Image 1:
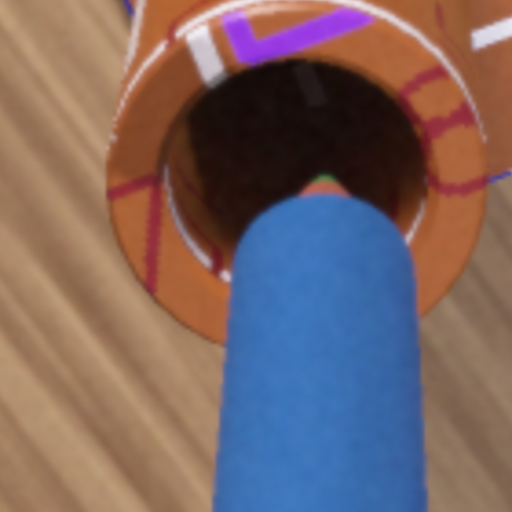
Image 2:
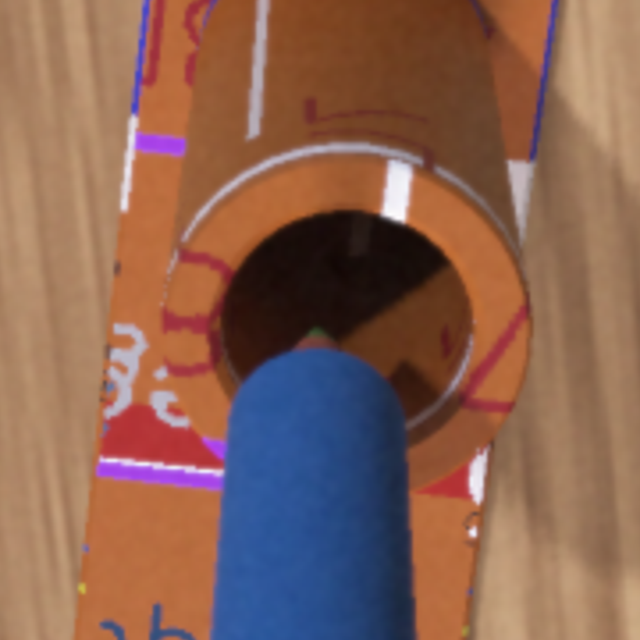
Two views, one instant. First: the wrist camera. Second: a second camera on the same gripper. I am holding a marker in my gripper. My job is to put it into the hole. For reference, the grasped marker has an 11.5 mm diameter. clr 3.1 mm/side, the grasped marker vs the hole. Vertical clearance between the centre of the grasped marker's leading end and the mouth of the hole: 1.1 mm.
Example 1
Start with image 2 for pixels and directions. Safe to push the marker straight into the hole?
Yes. It's lined up and straight, so guide it straight in.
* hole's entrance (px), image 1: (296, 187)
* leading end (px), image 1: (324, 182)
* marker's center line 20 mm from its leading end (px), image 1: (323, 300)
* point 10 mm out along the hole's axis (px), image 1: (294, 243)
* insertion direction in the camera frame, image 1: [0.01, -0.26, 0.97]
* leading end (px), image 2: (317, 336)
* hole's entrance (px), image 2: (346, 334)
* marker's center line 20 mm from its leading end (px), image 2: (316, 452)
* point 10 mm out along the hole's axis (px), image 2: (347, 388)
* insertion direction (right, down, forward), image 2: [0.01, -0.25, 0.97]
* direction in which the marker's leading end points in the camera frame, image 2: [0.01, -0.26, 0.97]
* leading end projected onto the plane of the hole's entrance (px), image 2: (317, 330)
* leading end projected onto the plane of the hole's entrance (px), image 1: (325, 176)
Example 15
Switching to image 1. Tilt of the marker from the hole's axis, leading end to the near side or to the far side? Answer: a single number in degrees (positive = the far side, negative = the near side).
0
